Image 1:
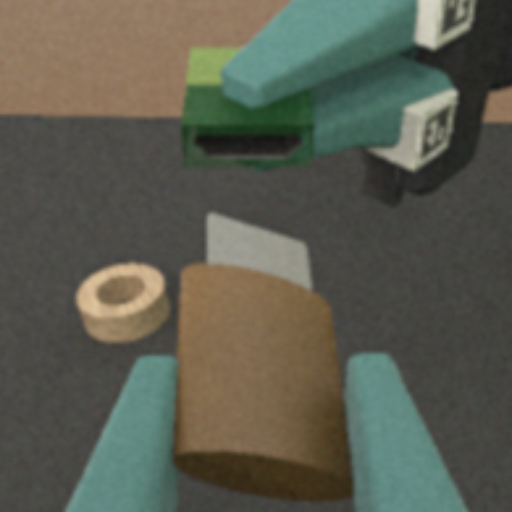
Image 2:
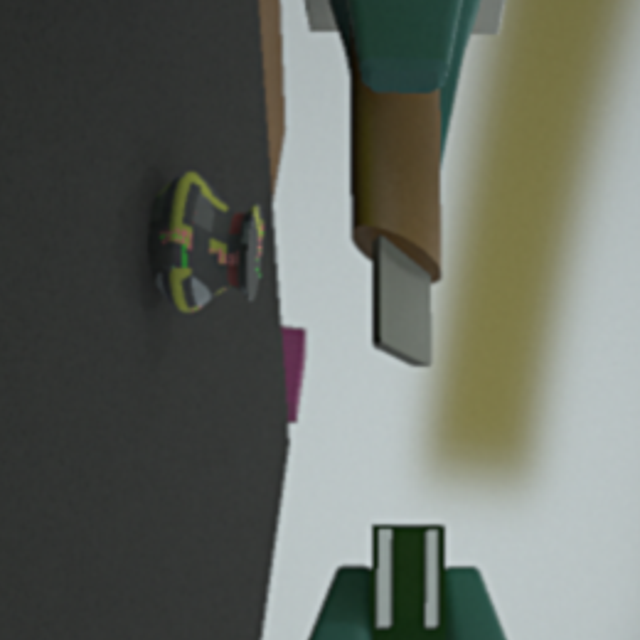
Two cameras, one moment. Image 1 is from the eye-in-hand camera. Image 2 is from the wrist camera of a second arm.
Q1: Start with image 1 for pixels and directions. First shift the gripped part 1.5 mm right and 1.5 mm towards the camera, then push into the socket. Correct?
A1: Not yet. That move goes the wrong way. Twist the gripped part 25° counterclockwise, as seen from its back end. Shift the gripped part 1.5 mm left and 1.5 mm towards the camera. Then guide it straight in.
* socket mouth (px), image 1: (248, 146)
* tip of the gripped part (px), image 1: (255, 233)
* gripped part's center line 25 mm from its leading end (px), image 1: (260, 330)
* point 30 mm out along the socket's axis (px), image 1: (247, 234)
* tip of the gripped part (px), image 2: (400, 356)
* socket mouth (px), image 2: (408, 527)
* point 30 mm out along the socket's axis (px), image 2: (410, 346)
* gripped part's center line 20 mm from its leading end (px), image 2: (399, 236)
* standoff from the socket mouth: 27.8 mm
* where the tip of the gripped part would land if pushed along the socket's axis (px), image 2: (399, 527)
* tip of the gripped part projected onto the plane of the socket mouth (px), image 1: (255, 152)
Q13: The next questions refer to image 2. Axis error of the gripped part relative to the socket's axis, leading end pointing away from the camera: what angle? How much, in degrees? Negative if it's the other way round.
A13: 2
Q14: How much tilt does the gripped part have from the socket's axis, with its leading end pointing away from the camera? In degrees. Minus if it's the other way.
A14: 2
